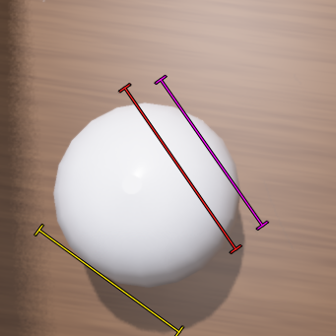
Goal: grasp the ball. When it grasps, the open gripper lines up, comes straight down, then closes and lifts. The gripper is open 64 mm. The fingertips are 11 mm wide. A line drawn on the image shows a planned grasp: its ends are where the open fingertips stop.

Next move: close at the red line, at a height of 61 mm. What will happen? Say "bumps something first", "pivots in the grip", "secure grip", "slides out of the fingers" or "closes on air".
slides out of the fingers
